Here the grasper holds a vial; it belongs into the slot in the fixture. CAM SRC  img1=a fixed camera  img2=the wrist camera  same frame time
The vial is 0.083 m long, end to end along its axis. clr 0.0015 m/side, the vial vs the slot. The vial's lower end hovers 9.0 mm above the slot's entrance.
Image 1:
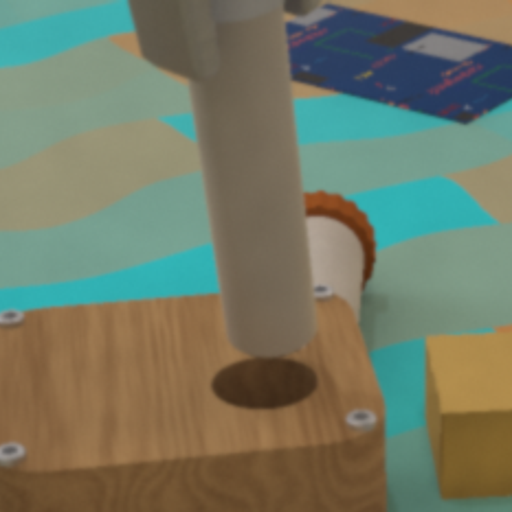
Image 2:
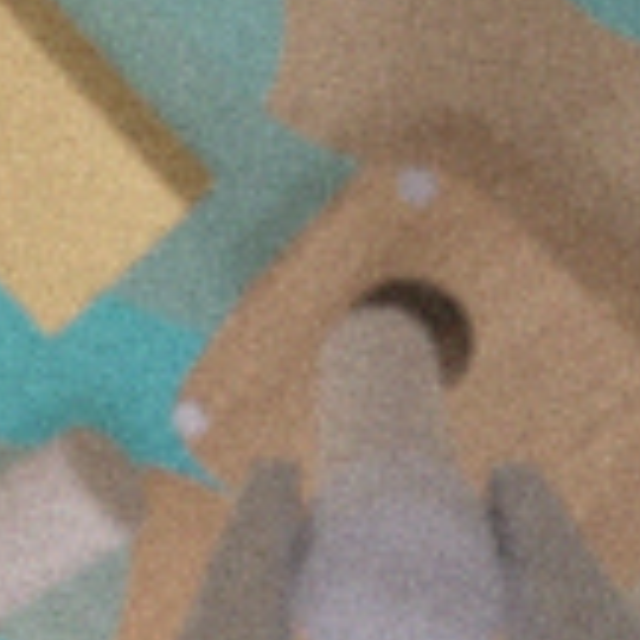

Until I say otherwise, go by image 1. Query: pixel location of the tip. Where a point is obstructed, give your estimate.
[272, 332]
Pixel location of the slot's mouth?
[264, 382]
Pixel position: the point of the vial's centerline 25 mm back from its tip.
[257, 220]
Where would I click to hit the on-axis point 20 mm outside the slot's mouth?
[259, 286]
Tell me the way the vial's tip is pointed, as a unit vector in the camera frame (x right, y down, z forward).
[0.04, 0.72, 0.69]
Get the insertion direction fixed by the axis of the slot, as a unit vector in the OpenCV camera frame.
[-0.01, 0.83, 0.56]
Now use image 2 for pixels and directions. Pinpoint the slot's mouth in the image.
[407, 341]
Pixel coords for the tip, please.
[377, 363]
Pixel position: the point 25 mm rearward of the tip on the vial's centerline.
[382, 416]
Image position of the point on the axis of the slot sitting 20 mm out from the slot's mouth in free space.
[390, 388]
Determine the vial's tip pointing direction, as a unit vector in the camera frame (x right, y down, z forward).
[0.03, -0.35, 0.94]
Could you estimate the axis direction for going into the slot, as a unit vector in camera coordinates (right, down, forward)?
[0.19, -0.41, 0.89]
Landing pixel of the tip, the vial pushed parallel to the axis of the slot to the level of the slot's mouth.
[385, 342]
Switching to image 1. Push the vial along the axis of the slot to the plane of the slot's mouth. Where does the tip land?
[274, 375]
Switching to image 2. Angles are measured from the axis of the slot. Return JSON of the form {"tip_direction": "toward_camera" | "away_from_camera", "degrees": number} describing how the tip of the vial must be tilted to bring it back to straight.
{"tip_direction": "toward_camera", "degrees": 7}
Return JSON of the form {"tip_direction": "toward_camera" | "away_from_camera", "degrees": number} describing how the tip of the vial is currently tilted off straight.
{"tip_direction": "away_from_camera", "degrees": 7}
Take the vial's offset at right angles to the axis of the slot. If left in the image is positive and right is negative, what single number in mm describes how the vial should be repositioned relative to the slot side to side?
-3.0 mm
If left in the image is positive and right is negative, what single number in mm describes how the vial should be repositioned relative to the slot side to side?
-3.0 mm
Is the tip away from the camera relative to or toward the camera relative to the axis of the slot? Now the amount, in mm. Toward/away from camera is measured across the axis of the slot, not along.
away, 1.5 mm
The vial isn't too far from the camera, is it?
Yes, it is.
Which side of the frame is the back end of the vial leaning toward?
Right
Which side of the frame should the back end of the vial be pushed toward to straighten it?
Left
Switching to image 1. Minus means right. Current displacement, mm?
-1.9 mm
